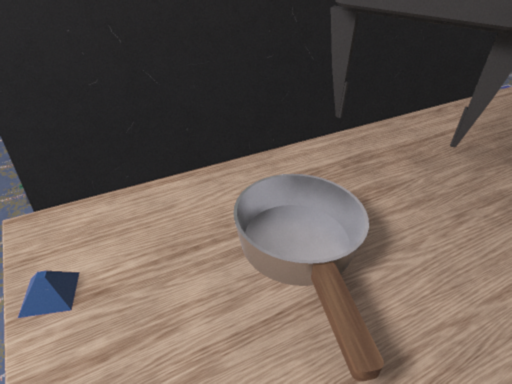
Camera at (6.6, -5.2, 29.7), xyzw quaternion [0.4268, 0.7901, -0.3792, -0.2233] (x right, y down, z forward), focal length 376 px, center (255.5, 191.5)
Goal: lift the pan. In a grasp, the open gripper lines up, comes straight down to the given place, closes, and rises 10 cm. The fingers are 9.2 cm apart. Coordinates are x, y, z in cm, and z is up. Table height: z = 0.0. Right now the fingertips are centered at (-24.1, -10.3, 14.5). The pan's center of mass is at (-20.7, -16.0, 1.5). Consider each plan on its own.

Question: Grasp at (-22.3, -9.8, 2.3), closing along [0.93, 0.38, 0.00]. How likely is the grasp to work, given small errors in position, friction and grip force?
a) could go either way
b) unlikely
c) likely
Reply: b

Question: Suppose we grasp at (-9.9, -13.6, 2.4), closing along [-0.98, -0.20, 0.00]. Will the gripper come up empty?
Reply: Yes.

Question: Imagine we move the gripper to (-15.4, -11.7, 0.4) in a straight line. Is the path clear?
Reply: No
